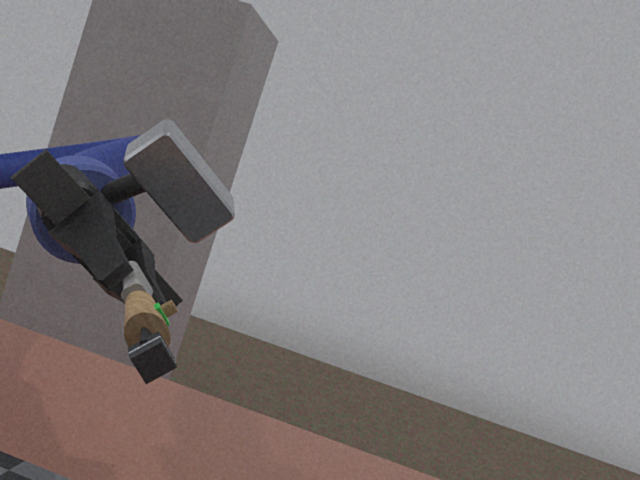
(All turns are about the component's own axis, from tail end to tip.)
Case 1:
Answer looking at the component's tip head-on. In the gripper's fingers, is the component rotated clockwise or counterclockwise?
Clockwise
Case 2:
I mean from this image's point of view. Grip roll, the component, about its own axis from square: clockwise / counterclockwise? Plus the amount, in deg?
Clockwise, 11.0 deg
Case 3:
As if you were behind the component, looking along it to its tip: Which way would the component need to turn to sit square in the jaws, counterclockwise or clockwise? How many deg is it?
Clockwise, 11.0 deg
